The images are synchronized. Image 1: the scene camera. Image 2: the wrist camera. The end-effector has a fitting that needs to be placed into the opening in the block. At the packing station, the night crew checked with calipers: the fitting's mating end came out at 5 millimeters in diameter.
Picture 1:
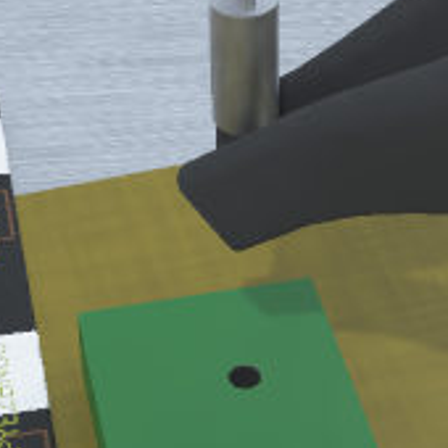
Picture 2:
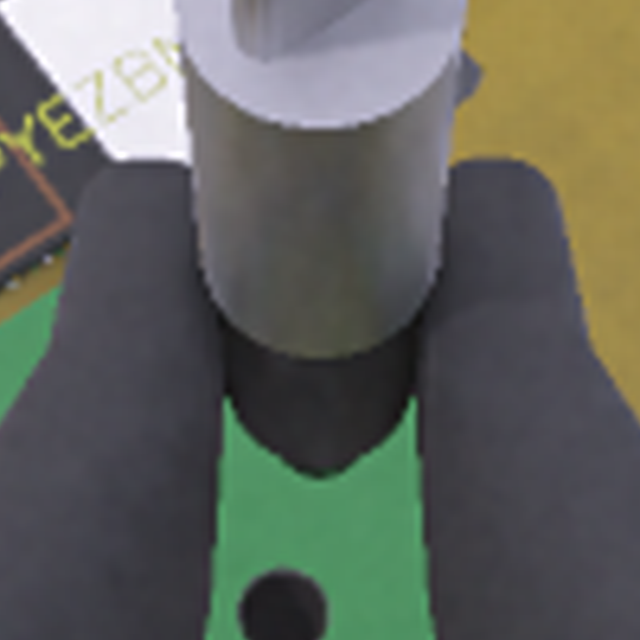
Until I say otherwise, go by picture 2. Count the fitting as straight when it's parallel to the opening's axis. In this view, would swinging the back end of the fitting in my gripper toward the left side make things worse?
Yes
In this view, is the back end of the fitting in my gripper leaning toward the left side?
Yes
